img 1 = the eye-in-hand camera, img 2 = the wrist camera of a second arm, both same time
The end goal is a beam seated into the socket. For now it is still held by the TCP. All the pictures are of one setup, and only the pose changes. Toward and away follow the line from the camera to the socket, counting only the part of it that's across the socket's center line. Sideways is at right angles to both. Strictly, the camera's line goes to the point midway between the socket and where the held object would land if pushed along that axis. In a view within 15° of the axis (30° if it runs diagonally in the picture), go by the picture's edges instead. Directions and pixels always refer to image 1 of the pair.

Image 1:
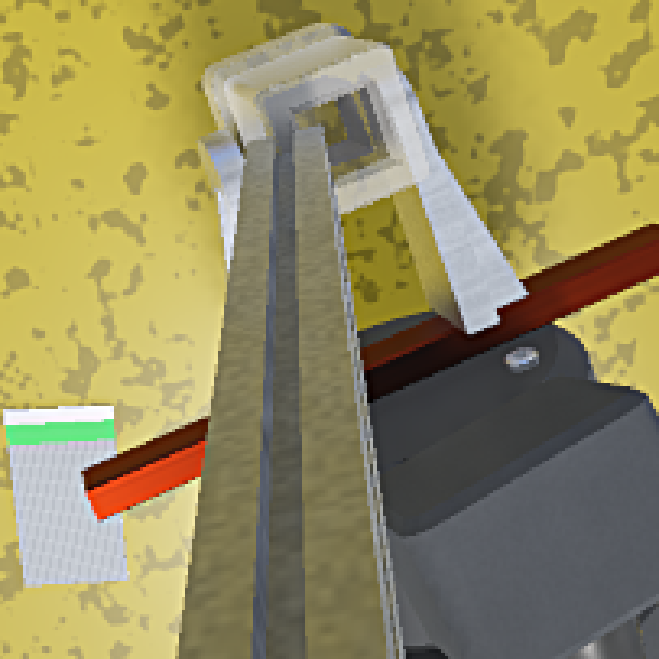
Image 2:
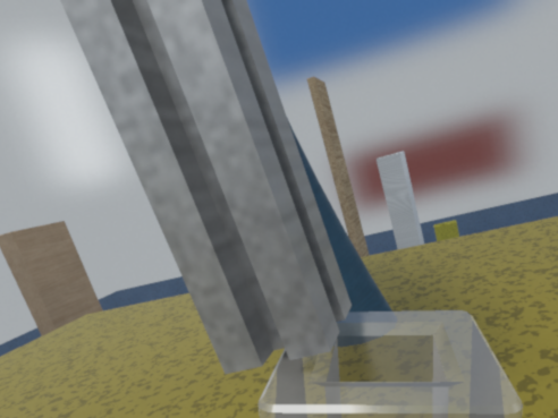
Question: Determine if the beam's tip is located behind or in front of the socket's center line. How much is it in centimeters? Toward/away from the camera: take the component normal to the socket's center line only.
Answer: 0.51 cm in front
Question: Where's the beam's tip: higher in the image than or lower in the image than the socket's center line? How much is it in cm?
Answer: 0.71 cm lower
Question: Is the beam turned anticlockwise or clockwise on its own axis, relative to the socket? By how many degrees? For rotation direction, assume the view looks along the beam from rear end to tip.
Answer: 6 deg clockwise
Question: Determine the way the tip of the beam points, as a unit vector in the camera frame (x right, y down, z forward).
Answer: [0.05, -0.28, 0.96]
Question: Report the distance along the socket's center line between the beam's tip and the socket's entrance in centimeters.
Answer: 0.16 cm

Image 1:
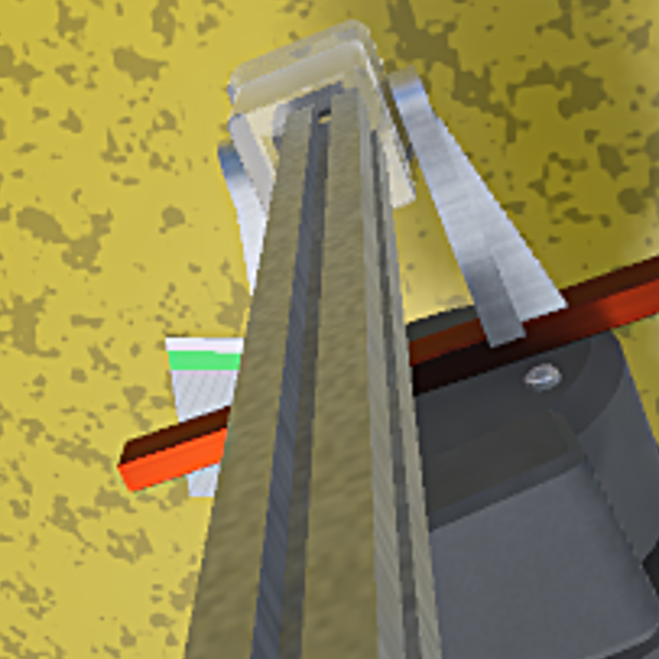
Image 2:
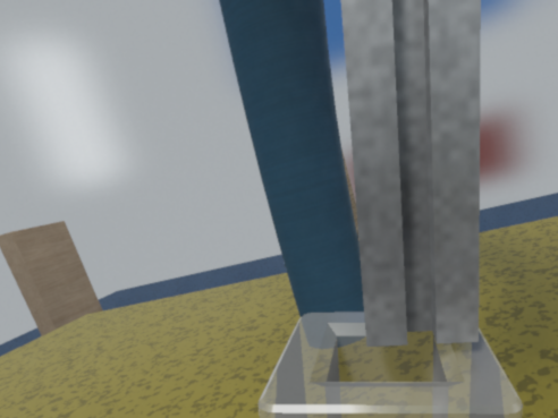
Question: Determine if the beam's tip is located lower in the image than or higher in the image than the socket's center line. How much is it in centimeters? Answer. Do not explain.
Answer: 0.40 cm higher
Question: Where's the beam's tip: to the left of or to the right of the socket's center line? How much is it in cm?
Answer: 0.18 cm right
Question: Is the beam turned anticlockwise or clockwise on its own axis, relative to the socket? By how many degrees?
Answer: 1 deg anticlockwise
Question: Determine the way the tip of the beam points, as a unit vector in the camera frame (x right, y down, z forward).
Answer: [0.10, -0.32, 0.94]
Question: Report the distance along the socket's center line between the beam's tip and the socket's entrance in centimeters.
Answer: 0.13 cm

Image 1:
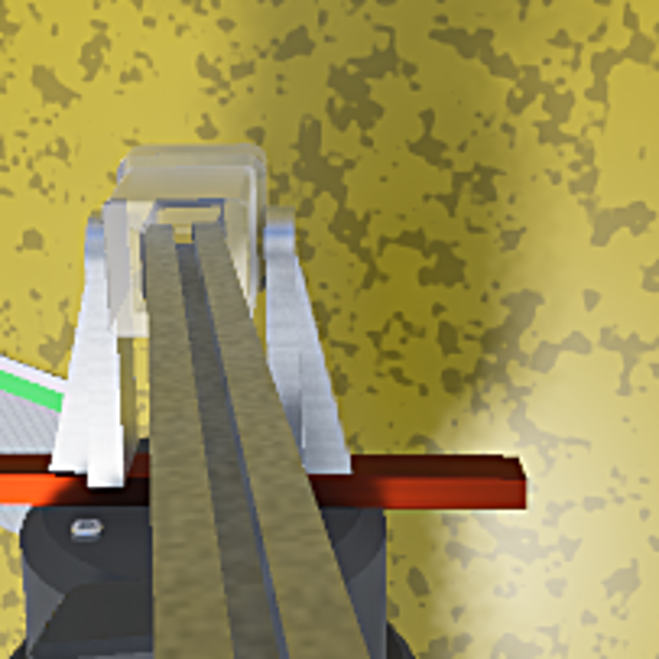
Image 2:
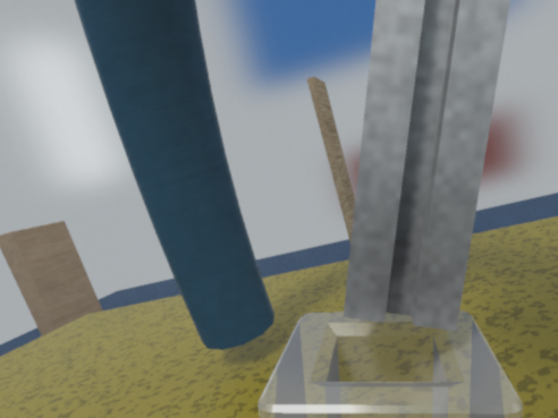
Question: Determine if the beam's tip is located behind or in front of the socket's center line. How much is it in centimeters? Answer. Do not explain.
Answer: 0.28 cm in front
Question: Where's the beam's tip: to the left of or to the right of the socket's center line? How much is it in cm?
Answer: 0.03 cm right
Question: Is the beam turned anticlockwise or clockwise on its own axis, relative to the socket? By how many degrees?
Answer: 0 deg
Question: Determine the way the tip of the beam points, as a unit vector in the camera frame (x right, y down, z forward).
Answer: [-0.07, -0.17, 0.98]
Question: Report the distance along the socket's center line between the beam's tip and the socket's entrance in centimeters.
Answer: 0.31 cm

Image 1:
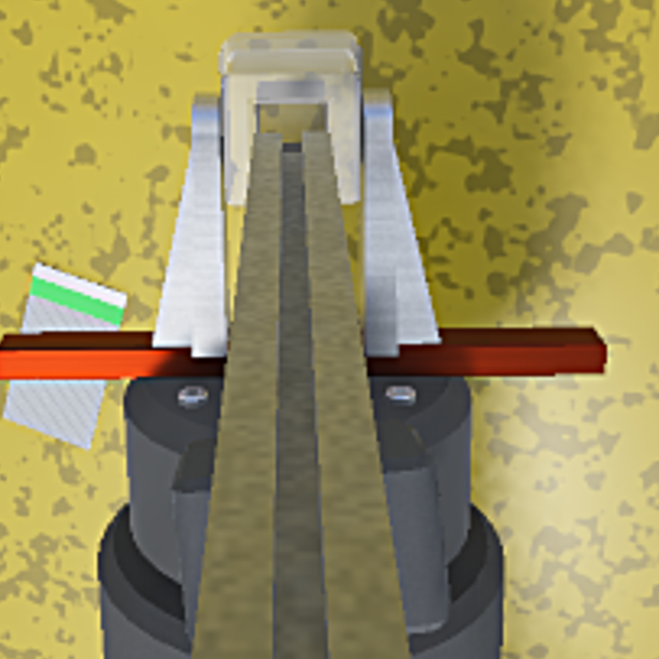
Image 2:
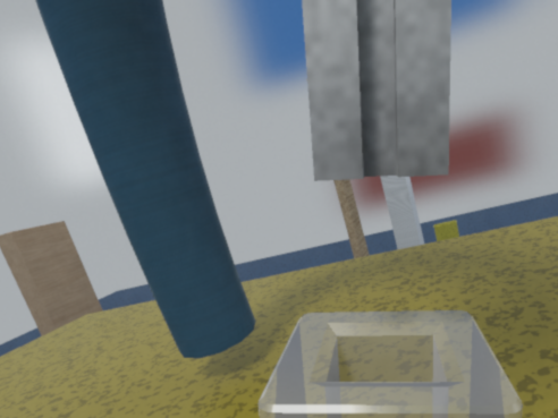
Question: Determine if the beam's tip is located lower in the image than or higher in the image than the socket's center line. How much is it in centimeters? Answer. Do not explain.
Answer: 0.00 cm
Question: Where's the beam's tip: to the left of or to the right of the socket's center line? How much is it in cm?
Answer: 0.00 cm
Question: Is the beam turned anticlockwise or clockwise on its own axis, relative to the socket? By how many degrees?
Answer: 0 deg
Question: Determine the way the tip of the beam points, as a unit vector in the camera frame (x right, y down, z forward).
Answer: [0.05, -0.28, 0.96]
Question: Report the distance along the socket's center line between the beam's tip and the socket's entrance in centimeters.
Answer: 1.63 cm

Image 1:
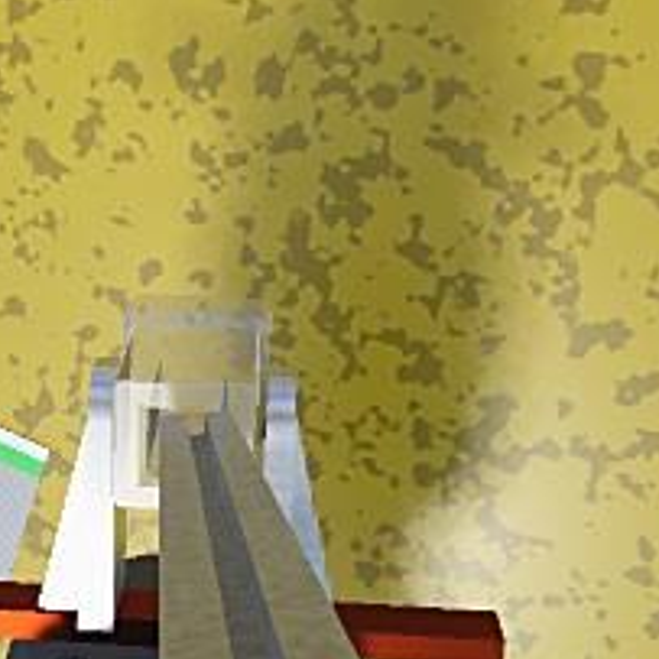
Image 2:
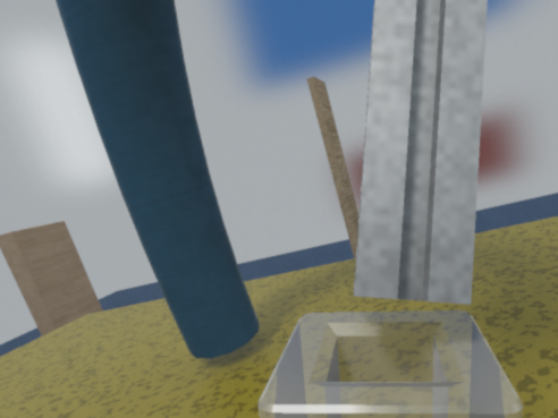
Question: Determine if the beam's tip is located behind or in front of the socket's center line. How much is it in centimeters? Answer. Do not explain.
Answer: 0.22 cm in front
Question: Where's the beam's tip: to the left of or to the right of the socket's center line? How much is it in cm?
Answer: 0.18 cm right
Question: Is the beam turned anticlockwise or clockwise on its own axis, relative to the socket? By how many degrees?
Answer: 4 deg anticlockwise
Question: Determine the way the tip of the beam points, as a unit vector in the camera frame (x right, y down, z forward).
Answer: [-0.05, 0.06, 1.00]
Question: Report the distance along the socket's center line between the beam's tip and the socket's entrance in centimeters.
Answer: 0.42 cm
